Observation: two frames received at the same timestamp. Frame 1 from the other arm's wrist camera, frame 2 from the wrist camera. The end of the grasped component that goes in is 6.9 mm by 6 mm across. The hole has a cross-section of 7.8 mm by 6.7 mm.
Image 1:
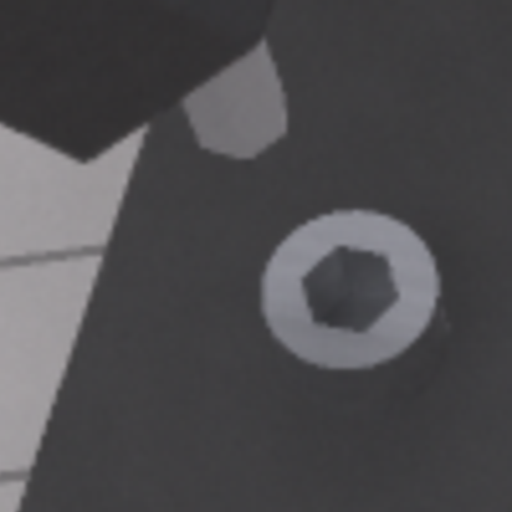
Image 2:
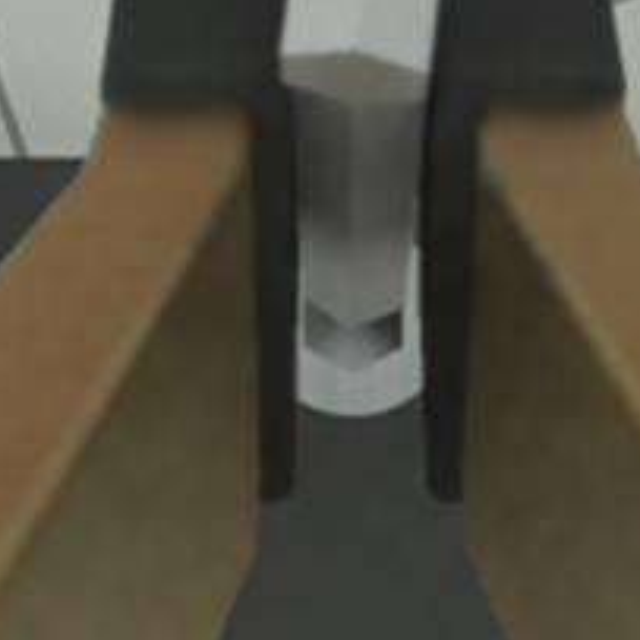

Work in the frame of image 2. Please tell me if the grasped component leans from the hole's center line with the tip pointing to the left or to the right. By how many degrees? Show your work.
Tip at (356, 273)
30 mm back along its center line: (361, 107)
If it were straight, that would be at (365, 74)
The difference has a component of 2.6 px to the left
At about 21.36 px/mm, that's 2.6 / 21.36 = 0.1 mm
Its rear end leans asin(0.1 / 30) = 0° that way
Answer: 0°
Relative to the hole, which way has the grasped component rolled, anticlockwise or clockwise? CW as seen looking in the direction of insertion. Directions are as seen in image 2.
Clockwise
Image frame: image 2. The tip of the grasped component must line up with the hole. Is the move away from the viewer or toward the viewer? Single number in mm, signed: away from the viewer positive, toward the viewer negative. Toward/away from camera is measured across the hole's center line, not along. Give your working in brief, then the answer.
Image 2: tip at (356, 273), hole at (353, 319)
Image 1: tip at (243, 120), hole at (350, 288)
Let g be the gap along the axis, d the offset away from image 2's camera, and s the offset to the right in image 2
s ≈ 0.1 mm
In image 2 it looks 2.6 mm out along the axis: 0.29 g + 0.96 d = 2.6
In image 1 it looks 12.9 mm out along the axis: 0.45 g - 0.45 d - 0.77 s = 12.9
Solving: g = 24.2 mm, d = -4.6 mm
Answer: 4.6
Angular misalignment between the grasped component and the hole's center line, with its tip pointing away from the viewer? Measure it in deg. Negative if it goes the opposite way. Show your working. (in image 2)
If it were straight, the grasped component would be seen about 18° from end-on
It's seen about 15° from end-on
Its rear end leans 18 - 15 = 3° toward the viewer, so its tip points away from the viewer
Answer: 3
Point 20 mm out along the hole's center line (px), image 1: (316, 162)
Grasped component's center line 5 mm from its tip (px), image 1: (228, 83)
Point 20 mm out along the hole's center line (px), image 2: (357, 220)
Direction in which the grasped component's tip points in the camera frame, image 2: [0.00, 0.29, 0.96]
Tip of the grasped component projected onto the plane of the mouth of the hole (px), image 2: (351, 386)
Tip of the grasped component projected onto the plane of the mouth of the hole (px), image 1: (290, 276)
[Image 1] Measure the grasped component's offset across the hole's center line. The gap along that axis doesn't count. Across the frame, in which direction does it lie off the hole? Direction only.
left
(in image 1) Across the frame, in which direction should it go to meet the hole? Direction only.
right
